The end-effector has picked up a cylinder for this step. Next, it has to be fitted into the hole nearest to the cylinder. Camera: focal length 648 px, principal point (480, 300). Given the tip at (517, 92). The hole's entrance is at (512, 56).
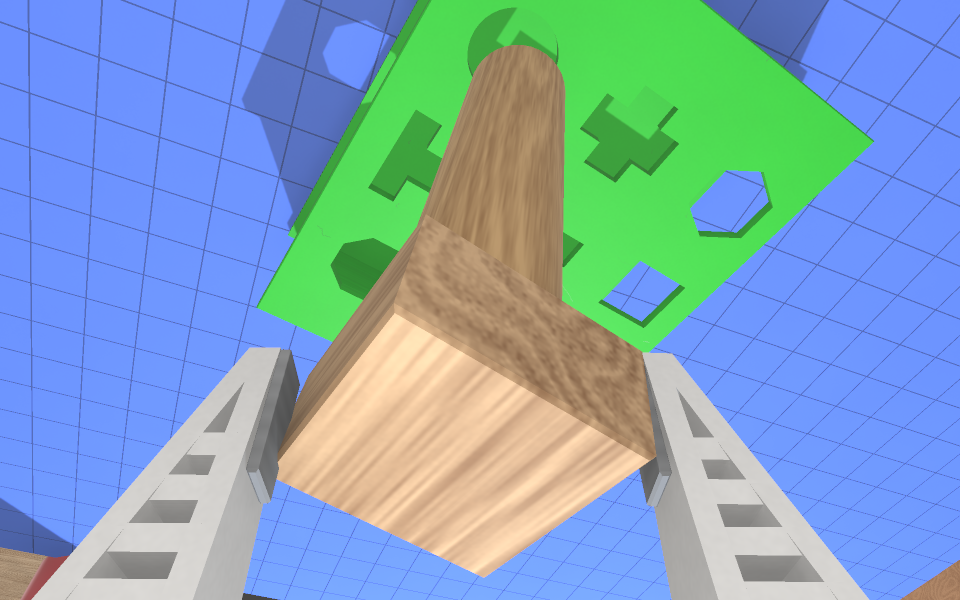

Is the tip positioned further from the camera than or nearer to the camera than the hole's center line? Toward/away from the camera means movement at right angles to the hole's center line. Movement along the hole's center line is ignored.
nearer

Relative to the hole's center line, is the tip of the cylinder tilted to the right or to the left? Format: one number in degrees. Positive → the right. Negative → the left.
7

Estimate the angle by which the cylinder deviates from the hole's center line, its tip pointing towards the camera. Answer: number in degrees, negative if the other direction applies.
-1

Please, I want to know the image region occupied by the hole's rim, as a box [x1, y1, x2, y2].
[467, 7, 558, 101]

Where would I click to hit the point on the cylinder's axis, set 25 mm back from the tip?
(510, 132)

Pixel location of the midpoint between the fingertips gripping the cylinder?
(462, 368)

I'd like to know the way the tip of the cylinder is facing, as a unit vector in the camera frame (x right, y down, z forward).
[0.11, -0.59, 0.80]

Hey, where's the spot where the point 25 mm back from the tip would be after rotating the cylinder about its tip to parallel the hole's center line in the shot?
(524, 133)

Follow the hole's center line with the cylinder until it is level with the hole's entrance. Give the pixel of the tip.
(510, 53)

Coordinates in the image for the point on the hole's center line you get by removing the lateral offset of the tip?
(519, 96)
